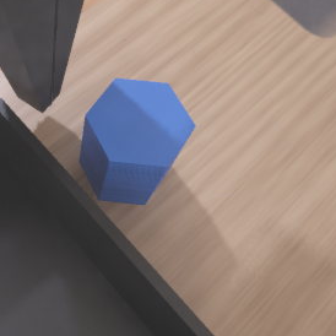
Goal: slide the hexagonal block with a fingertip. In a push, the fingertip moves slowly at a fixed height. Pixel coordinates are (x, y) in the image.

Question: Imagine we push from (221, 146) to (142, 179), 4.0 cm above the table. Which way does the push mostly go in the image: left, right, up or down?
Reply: left

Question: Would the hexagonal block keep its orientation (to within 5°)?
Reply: No
